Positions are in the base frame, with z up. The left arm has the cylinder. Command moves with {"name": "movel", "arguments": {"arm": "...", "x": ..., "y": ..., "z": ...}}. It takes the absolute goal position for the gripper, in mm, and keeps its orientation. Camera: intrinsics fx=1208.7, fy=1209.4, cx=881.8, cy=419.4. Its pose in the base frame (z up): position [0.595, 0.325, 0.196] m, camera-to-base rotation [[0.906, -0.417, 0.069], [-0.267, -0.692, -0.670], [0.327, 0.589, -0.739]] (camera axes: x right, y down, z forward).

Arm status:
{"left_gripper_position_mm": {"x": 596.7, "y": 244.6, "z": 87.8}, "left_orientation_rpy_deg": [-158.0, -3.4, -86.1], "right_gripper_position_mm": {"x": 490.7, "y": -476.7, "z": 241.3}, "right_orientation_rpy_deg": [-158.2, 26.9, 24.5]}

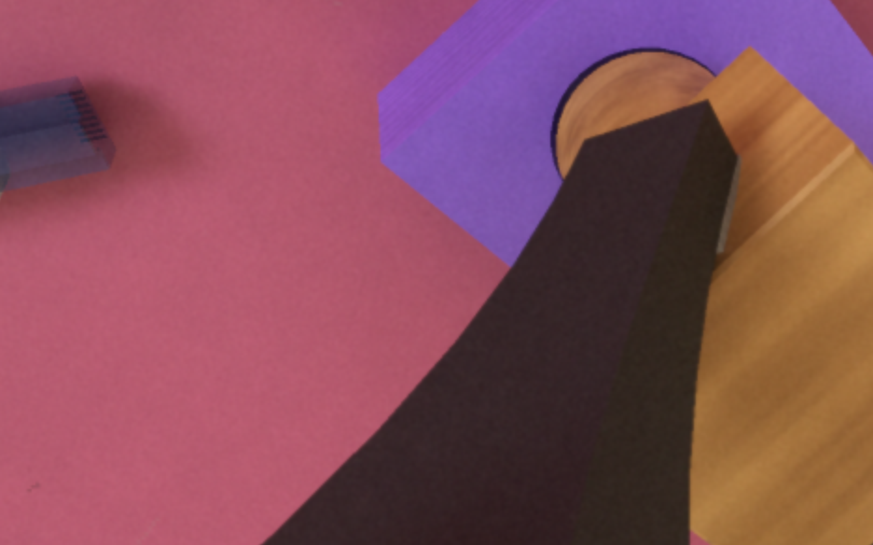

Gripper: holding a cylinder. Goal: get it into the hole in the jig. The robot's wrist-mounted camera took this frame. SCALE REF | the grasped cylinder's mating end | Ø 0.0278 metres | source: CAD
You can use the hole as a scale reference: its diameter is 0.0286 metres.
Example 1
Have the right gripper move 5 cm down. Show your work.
Now at {"x": 490.7, "y": -476.7, "z": 241.3}
Move by {"x": 0.0, "y": 0.0, "z": -50.0}
x: 490.7 + 0.0 = 490.7
y: -476.7 + 0.0 = -476.7
z: 241.3 - 50.0 = 191.3
Answer: {"name": "movel", "arguments": {"arm": "right", "x": 490.7, "y": -476.7, "z": 191.3}}

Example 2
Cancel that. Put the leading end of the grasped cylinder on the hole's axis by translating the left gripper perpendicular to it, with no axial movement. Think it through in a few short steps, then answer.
Now at {"x": 596.7, "y": 244.6, "z": 87.8}
Move by {"x": -0.2, "y": -0.2, "z": 0.0}
x: 596.7 - 0.2 = 596.5
y: 244.6 - 0.2 = 244.4
z: 87.8 + 0.0 = 87.8
Answer: {"name": "movel", "arguments": {"arm": "left", "x": 596.5, "y": 244.4, "z": 87.8}}
